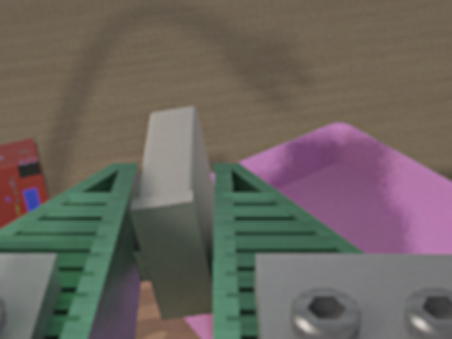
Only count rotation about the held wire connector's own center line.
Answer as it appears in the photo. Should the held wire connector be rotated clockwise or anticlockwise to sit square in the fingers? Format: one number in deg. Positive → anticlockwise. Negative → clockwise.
-10
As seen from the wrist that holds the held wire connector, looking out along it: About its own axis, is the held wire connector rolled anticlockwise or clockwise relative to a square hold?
anticlockwise
